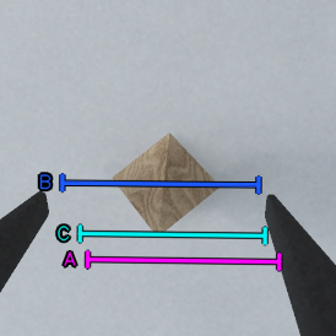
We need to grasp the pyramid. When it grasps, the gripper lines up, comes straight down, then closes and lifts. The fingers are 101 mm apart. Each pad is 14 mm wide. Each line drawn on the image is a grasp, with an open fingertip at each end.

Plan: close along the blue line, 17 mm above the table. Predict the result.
It slips out of the fingers as they lift.
